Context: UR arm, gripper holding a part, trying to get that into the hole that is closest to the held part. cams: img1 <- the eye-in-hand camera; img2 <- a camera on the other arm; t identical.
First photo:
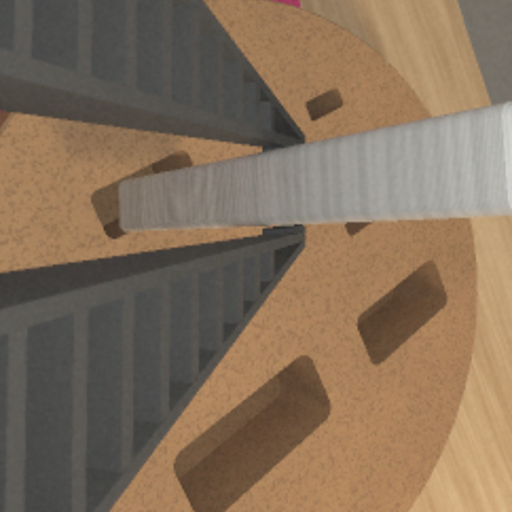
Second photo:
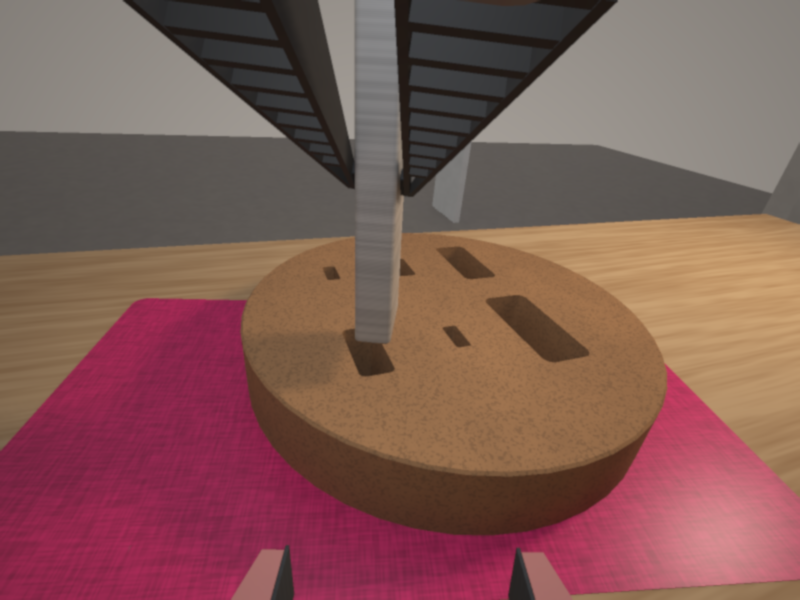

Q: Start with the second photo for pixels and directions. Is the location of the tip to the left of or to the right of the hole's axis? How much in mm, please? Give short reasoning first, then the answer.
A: Tip at [377, 322], hole at [367, 349]
Gap along the axis ≈ 16.7 mm
Pushed straight in, it lands at [376, 349]
Its miss has a component of 9.1 px to the right
Scale that way ≈ 1.89 px/mm
Offset = 9.1 / 1.89 = 4.8 mm
Final answer: 4.8 mm right
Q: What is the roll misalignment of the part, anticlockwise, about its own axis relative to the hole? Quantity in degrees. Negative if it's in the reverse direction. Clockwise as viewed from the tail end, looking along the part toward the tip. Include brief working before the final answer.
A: Across its tip, its midline runs from [363, 321] to [392, 324]
Matched to the hole, that would run from [364, 324] to [391, 320]
So it's rolled about 25° clockwise
Final answer: -25
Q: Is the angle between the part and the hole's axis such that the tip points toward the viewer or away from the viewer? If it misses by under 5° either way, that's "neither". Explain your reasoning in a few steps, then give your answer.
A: If it were straight, the part would be seen about 57° from end-on
It's seen about 59° from end-on
Its tail end leans 59 - 57 = 2° away from the viewer, so its tip points toward the viewer
Final answer: neither
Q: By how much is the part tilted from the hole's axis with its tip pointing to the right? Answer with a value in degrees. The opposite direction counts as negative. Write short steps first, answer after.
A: Tip at [377, 322]
50 mm back along its center line: [380, 228]
If it were straight, that would be at [383, 230]
The difference has a component of 3.3 px to the left
At about 2.21 px/mm, that's 3.3 / 2.21 = 1.5 mm
Its tail end leans asin(1.5 / 50) = 2° that way, so its tip points to the right
Final answer: 2
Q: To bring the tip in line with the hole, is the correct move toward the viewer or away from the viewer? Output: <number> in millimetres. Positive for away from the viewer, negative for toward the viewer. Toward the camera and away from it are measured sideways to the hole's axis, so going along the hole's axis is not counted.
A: -0.9
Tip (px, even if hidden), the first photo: [173, 205]
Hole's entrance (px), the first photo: [149, 193]
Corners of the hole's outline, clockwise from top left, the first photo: [87, 194], [185, 147], [205, 191], [110, 242]
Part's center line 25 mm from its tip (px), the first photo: [209, 201]
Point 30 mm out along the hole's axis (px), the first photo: [186, 190]
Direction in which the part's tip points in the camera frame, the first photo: [-0.60, 0.10, 0.79]
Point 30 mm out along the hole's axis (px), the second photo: [369, 300]
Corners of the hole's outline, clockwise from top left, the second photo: [340, 330], [372, 326], [396, 371], [360, 377]
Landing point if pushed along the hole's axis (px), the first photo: [153, 205]
